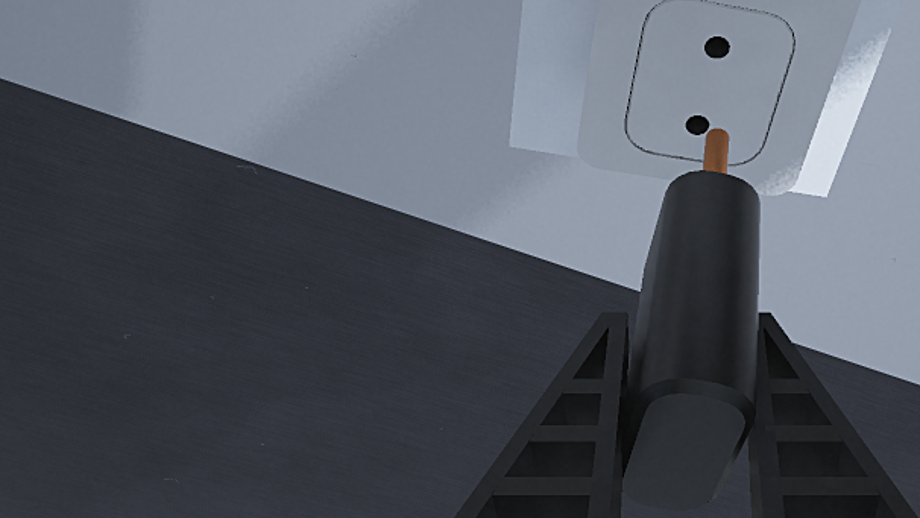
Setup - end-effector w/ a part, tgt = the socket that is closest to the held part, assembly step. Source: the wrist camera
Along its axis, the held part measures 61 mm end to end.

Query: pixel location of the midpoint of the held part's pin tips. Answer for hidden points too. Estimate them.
(705, 173)

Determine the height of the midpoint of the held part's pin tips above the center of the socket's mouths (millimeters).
21.8 mm

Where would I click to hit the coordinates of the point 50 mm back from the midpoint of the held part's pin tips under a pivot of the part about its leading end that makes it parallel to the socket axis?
(711, 381)

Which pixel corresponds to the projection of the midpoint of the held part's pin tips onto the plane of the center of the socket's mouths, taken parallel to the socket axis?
(703, 109)

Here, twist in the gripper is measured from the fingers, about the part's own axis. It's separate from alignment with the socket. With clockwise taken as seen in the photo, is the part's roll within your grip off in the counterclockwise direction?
No

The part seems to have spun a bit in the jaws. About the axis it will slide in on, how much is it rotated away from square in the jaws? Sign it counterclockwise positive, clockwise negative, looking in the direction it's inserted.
-13°

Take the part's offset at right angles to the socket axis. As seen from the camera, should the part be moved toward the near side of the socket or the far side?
near

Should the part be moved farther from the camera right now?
No

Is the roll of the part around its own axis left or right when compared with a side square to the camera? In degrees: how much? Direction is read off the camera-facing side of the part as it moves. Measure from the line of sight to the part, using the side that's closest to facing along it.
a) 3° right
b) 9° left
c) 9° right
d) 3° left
c

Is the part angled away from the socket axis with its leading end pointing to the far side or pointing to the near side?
near side

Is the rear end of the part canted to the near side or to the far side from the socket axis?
far side

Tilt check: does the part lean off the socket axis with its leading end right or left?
right

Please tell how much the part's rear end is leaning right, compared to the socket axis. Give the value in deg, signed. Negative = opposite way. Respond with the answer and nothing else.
-4
